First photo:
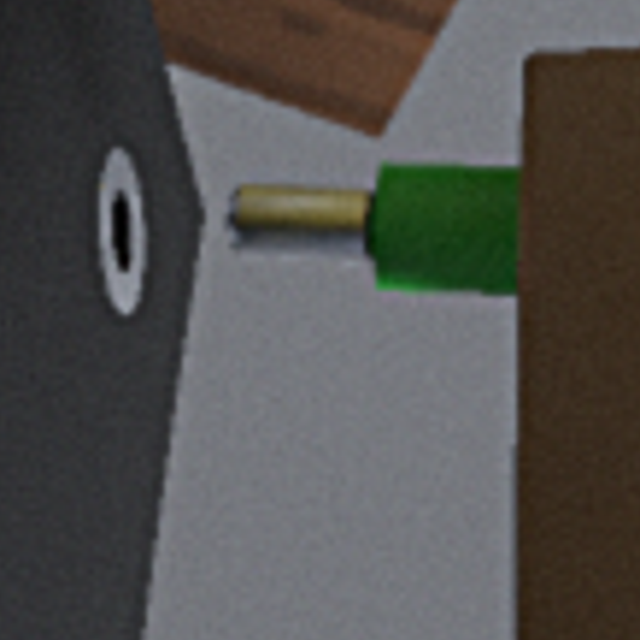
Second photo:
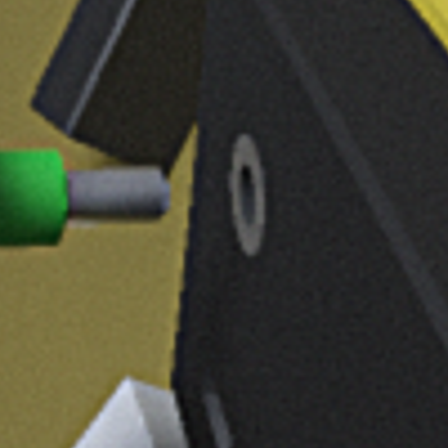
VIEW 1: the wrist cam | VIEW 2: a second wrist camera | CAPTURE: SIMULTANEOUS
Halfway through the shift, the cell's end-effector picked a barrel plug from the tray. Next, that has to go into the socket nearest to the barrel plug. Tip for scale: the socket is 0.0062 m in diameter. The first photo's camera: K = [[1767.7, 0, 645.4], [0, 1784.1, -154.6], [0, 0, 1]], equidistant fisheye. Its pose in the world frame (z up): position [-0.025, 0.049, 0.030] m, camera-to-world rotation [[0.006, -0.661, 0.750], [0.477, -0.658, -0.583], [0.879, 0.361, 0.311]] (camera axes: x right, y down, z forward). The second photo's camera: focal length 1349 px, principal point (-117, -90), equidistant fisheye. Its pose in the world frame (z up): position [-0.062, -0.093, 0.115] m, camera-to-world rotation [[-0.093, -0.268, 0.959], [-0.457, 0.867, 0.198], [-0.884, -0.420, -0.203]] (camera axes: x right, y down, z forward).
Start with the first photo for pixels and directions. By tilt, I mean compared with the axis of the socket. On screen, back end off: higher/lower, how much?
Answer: Lower, 5°
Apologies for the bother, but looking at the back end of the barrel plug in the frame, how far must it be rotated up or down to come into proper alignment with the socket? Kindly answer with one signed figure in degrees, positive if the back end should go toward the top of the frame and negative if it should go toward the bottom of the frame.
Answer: +5°
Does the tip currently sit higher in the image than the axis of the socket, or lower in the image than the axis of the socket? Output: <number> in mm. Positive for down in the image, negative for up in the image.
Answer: -0.6
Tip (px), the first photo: (232, 219)
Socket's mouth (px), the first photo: (121, 231)
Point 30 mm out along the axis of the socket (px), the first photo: (526, 213)
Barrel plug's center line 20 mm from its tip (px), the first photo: (503, 230)
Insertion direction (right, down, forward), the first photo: [-1.00, 0.06, -0.04]
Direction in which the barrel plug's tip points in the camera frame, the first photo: [-1.00, -0.03, -0.04]
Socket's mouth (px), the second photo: (247, 194)
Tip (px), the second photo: (164, 194)
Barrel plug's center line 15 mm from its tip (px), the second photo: (15, 199)
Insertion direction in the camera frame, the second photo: [1.00, -0.04, 0.00]
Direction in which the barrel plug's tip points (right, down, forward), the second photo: [1.00, 0.01, 0.08]
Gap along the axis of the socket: 8.3 mm
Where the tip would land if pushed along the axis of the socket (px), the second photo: (245, 188)
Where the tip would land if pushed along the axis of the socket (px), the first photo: (124, 222)
